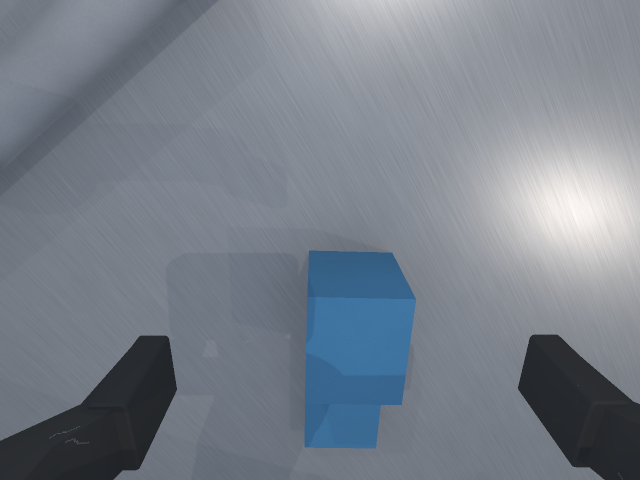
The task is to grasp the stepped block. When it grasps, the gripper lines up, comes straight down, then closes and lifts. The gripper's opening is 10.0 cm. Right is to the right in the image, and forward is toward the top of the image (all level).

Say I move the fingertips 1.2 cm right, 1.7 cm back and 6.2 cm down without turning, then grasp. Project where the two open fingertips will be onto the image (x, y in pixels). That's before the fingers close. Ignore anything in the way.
(254, 305) and (472, 305)

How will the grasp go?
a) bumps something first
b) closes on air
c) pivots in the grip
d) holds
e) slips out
d

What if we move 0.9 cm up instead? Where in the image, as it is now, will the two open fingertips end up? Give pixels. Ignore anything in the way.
(162, 384) and (539, 383)

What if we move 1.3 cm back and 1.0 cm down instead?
(190, 376) and (499, 375)
